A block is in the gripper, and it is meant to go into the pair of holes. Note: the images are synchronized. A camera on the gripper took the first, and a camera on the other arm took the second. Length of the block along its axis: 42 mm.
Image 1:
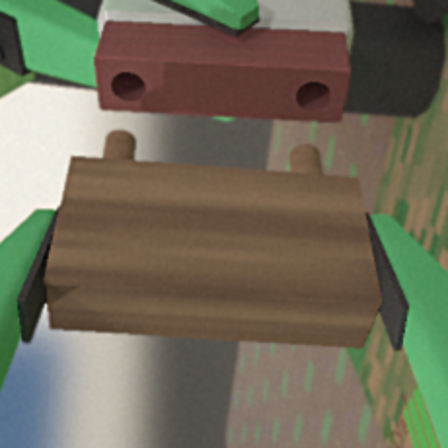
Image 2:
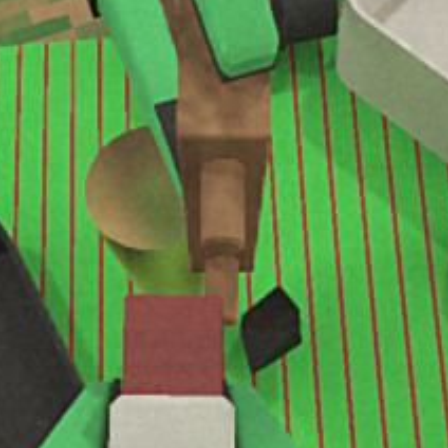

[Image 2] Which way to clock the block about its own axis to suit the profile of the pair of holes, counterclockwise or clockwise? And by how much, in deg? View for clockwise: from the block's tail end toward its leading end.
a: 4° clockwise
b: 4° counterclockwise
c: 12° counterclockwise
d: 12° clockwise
b
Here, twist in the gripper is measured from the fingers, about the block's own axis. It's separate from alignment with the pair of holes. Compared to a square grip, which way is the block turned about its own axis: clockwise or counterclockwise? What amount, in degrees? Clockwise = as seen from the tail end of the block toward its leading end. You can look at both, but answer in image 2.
clockwise, 4°
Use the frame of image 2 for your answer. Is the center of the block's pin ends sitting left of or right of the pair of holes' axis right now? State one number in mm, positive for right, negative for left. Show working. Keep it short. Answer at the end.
Leading end at (222,291), pair of holes at (170,334)
Gap along the axis ≈ 7.1 mm
Pushed straight in, it lands at (222,334)
Its miss has a component of 51.4 px right
Scale that way ≈ 6.23 px/mm
Offset = 51.4 / 6.23 = 8.3 mm
Answer: 8.3
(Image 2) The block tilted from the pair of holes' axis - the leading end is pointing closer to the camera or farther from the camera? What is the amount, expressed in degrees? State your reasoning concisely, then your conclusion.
Leading end at (222,291)
30 mm back along its center line: (223,119)
If it were straight, that would be at (222,114)
The difference has a component of 4.6 px farther from the camera
At about 2.97 px/mm, that's 4.6 / 2.97 = 1.5 mm
Its tail end leans asin(1.5 / 30) = 3° that way, so its leading end points closer to the camera
Answer: closer, 3°
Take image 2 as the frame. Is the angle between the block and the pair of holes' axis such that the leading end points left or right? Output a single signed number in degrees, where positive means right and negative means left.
0
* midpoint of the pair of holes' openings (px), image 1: (220,91)
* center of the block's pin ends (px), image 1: (213,146)
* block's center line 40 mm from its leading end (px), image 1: (212,308)
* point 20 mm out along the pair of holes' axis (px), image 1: (215,157)
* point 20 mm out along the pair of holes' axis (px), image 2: (171,215)
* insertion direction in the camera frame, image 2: [-0.01, 0.99, -0.11]
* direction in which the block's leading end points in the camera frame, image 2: [-0.01, 0.99, -0.16]
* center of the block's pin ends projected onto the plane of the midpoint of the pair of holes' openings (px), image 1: (215,124)
